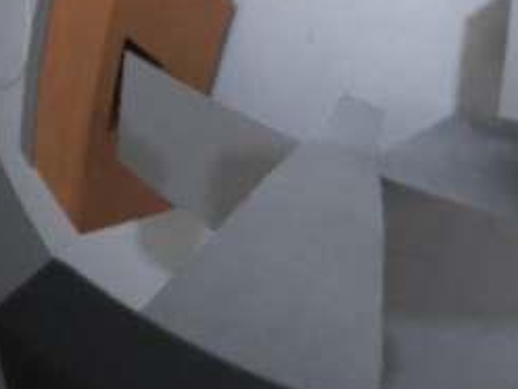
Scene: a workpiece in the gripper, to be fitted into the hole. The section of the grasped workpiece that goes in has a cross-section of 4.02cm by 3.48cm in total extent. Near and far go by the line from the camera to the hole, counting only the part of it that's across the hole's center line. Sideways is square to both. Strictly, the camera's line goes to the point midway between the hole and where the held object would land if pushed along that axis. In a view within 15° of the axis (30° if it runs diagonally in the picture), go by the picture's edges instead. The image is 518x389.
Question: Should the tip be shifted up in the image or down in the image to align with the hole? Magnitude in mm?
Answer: Up, 3.4 mm
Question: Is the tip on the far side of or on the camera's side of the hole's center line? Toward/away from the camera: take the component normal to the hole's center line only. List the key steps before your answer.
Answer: Tip at (145, 103), hole at (140, 85)
Gap along the axis ≈ 11.0 mm
Pushed straight in, it lands at (130, 87)
Its miss has a component of 6.6 px towards the camera
Scale that way ≈ 1.93 px/mm
Offset = 6.6 / 1.93 = 3.4 mm
So: Camera's side
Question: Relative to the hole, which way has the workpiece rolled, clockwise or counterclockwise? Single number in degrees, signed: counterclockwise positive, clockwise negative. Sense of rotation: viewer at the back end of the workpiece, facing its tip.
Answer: 0
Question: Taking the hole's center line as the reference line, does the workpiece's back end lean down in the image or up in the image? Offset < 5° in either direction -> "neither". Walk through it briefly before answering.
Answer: Tip at (145, 103)
50 mm back along its center line: (244, 163)
If it were straight, that would be at (238, 188)
The difference has a component of 22.8 px up in the image
At about 3.22 px/mm, that's 22.8 / 3.22 = 7.1 mm
Its back end leans asin(7.1 / 50) = 8° that way, so its tip points down in the image
So: Up
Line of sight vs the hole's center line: 45°
